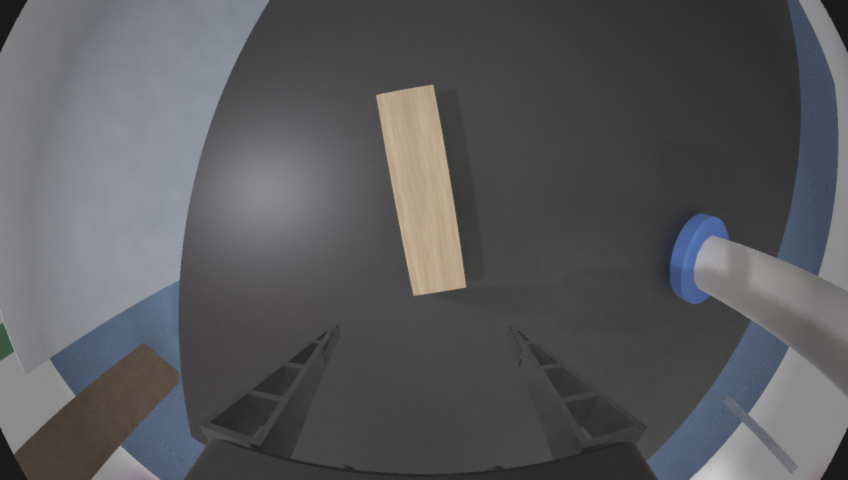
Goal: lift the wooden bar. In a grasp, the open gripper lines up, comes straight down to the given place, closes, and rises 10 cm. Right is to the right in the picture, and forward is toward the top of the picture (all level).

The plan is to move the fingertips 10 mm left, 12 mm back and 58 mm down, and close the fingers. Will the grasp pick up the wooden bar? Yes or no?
No
